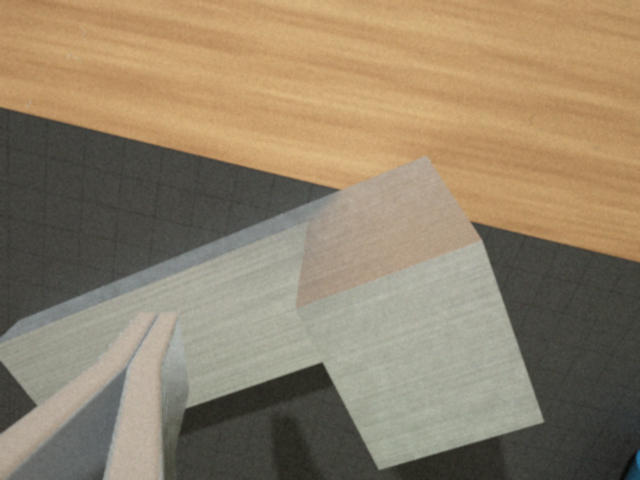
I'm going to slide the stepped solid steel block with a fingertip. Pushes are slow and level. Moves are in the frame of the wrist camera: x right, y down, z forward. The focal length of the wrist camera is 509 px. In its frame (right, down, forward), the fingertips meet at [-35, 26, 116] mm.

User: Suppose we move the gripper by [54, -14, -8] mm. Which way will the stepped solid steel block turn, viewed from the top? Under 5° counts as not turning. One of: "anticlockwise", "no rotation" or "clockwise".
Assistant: clockwise

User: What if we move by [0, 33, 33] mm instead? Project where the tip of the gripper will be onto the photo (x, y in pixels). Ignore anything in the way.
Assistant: [198, 442]

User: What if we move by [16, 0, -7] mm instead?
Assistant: [228, 362]

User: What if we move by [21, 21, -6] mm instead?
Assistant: [251, 456]

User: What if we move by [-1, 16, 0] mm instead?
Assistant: [161, 425]

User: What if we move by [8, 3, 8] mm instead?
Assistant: [207, 361]

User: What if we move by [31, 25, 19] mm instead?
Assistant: [304, 434]

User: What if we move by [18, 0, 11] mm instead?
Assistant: [249, 345]
